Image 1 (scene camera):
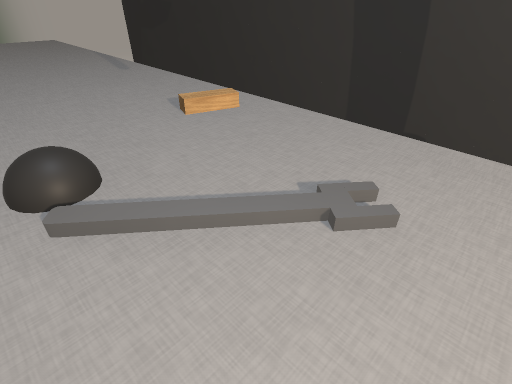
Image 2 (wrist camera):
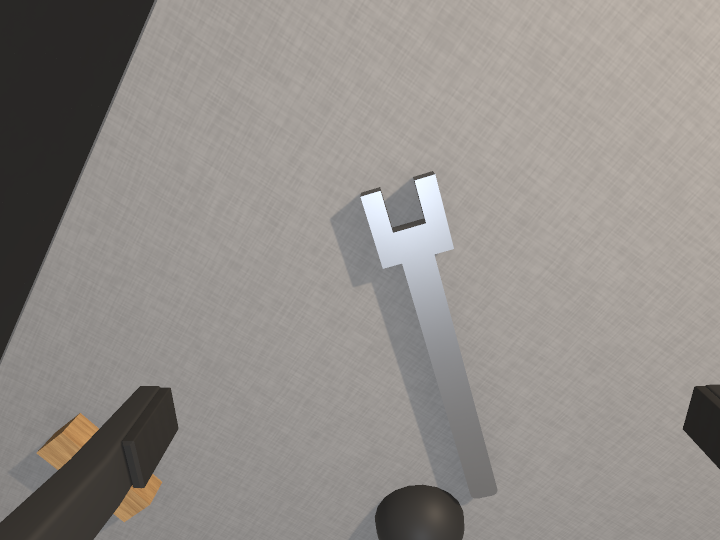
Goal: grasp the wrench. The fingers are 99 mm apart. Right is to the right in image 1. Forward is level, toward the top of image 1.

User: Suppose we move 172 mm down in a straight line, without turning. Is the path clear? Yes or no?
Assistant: Yes
